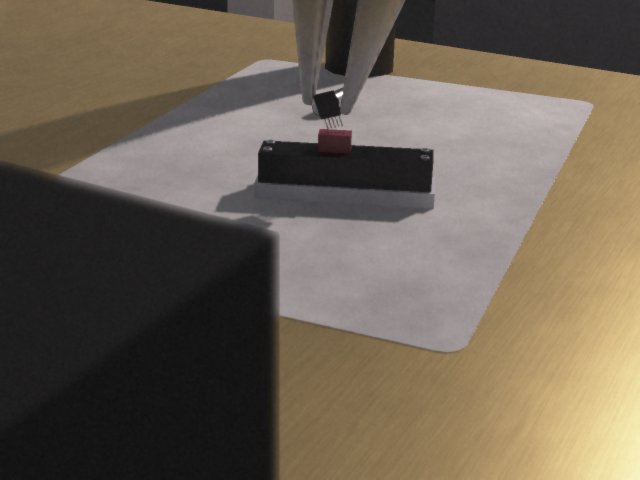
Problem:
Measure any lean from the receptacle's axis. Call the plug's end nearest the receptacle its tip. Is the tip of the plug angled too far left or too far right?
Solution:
Too far right
